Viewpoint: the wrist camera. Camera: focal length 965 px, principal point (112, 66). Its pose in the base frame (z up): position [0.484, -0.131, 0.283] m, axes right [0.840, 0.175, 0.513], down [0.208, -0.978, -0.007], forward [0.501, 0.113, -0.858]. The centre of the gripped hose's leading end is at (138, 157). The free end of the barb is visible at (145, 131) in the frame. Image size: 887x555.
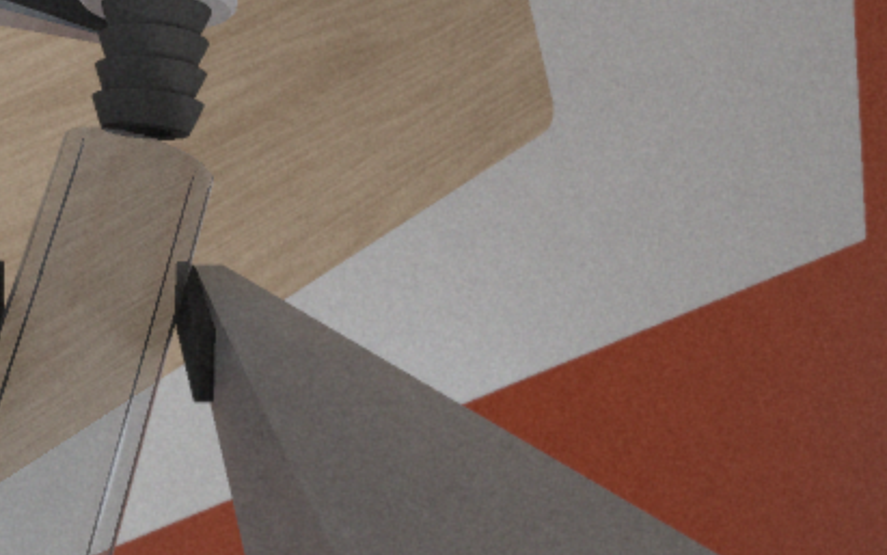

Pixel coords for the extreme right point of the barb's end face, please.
(189, 135)
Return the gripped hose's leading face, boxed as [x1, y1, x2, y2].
[63, 124, 214, 187]
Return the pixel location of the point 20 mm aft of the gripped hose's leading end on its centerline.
(84, 336)
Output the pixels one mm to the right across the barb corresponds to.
9.1
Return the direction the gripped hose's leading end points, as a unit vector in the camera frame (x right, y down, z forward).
[0.29, -0.89, 0.36]
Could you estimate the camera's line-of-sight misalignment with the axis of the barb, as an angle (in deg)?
80 degrees
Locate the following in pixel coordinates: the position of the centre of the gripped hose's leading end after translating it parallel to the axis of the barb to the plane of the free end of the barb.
(140, 133)
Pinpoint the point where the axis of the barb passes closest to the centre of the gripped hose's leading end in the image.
(142, 156)
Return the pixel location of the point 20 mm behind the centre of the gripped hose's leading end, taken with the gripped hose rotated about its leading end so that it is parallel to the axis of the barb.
(120, 345)
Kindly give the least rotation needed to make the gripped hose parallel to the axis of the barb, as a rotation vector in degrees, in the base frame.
[1, 2, 14]
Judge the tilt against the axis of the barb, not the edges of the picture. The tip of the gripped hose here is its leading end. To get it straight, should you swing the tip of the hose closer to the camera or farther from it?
closer
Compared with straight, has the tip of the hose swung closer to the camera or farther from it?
farther
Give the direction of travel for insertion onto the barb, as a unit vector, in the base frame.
[0.00, 0.99, -0.15]
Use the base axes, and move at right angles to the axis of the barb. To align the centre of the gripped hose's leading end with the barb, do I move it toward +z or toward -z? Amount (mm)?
+z, 1.6 mm
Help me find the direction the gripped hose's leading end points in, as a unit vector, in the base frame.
[0.24, 0.96, -0.16]
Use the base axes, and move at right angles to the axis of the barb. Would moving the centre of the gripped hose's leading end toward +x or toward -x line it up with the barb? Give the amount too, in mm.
-x, 0.5 mm
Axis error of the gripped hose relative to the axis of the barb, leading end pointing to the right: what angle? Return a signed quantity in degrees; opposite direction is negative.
11
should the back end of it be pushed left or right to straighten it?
right
